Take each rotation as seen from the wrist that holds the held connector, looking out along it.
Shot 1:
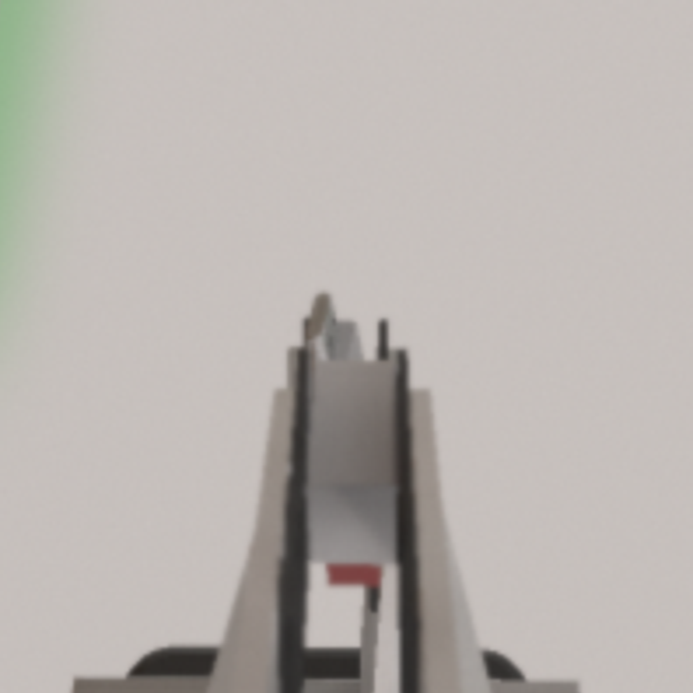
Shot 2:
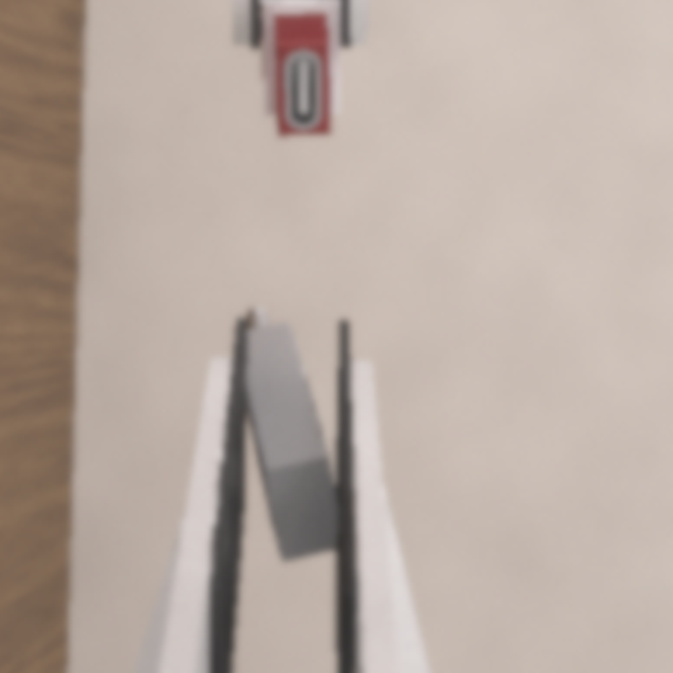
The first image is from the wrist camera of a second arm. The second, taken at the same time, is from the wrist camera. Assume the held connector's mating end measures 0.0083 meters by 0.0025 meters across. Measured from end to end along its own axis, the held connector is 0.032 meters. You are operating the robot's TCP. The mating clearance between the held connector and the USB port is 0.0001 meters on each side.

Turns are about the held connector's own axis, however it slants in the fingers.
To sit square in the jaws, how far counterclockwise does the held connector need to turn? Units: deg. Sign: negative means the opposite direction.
-9
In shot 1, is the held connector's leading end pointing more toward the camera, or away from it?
Toward
